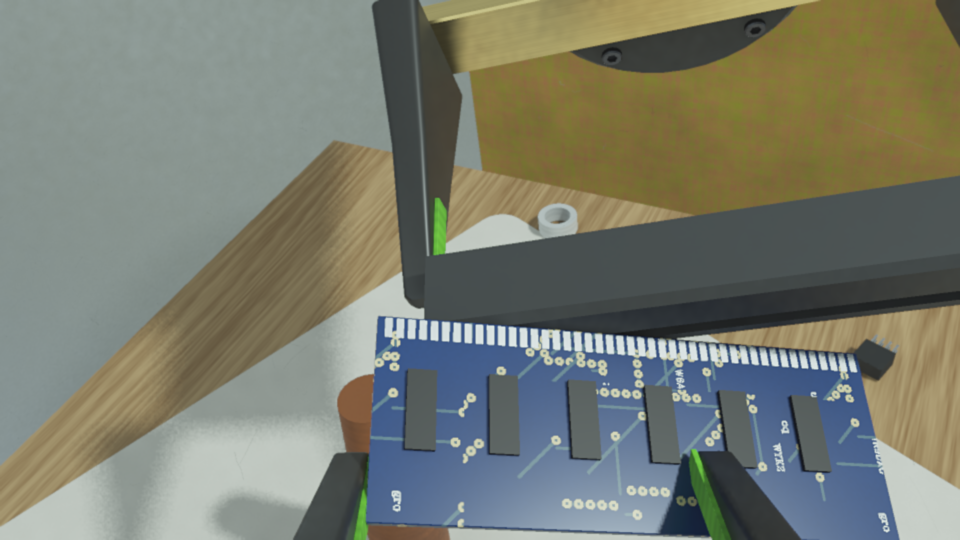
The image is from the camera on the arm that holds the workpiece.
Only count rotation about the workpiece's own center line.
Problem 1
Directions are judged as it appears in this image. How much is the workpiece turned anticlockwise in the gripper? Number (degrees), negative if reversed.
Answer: -11
